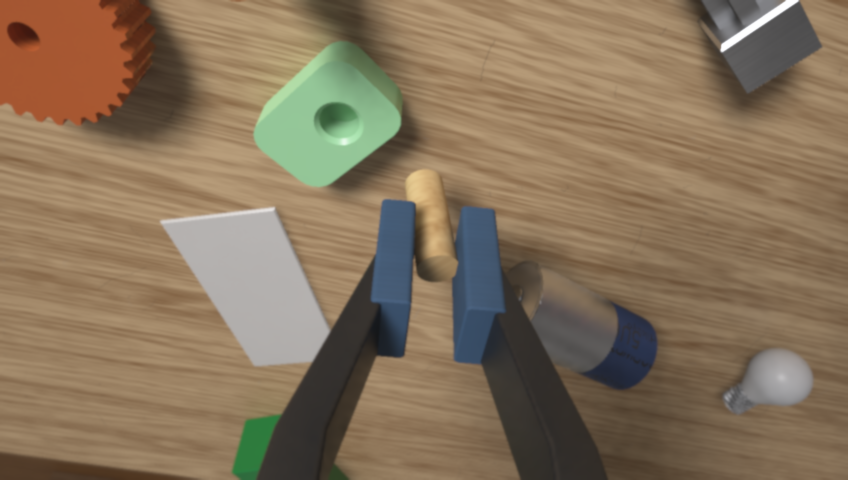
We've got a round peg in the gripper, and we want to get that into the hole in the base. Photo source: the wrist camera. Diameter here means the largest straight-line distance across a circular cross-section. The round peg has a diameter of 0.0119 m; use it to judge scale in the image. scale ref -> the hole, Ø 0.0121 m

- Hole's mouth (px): (338, 124)
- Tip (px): (423, 183)
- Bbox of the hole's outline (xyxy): [318, 106, 358, 141]
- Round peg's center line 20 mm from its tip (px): (431, 230)
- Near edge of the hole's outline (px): (339, 106)
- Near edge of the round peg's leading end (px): (427, 169)
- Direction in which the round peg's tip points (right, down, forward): [-0.11, -0.75, 0.66]
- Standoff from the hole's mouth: 6 mm
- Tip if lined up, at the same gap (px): (335, 135)
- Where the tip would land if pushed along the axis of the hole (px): (424, 171)
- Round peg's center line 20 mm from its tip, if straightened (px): (422, 226)
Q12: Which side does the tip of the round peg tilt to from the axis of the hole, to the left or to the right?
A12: Left
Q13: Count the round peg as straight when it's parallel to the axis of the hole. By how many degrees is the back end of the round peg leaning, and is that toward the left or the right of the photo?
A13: 8°, toward the right.
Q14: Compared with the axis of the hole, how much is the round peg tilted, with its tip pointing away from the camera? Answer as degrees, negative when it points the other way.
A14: -4
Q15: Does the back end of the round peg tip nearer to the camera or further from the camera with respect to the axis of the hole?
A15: Further
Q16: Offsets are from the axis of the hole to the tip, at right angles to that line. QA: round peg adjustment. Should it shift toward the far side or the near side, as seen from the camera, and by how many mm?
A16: Near side, 13 mm
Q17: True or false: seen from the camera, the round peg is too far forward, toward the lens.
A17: False
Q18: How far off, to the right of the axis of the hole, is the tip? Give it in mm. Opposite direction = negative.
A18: 28
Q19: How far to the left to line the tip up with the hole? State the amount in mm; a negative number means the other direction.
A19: 28
